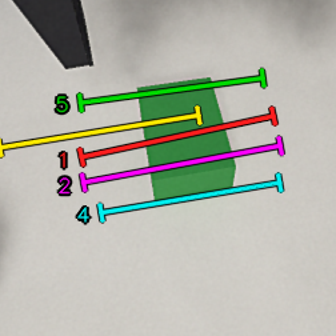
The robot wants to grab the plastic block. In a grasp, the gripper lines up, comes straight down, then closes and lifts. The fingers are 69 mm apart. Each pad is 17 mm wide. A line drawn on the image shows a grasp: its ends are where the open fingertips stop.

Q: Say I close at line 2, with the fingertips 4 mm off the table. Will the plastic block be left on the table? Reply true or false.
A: false
